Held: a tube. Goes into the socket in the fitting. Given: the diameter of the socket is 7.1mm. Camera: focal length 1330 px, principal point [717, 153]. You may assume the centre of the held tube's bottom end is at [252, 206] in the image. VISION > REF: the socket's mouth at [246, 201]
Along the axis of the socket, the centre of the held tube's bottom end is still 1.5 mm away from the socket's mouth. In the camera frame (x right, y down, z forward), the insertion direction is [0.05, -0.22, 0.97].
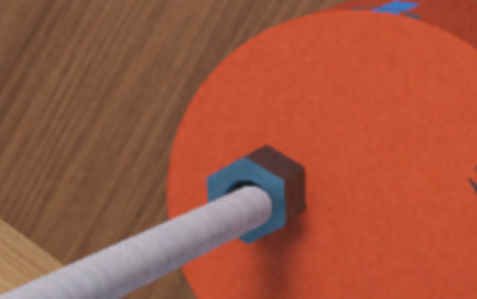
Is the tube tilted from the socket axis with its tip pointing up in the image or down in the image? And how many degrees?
down, 3°
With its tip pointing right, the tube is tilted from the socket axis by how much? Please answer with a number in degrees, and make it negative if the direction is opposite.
3
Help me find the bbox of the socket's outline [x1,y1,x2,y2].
[225, 181, 266, 221]
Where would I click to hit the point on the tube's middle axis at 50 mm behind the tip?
[87, 285]
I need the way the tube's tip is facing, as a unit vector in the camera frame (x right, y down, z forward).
[0.10, -0.17, 0.98]
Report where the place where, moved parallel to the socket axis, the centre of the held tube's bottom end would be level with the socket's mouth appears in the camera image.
[255, 204]
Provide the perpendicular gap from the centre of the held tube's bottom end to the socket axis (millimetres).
1.7 mm
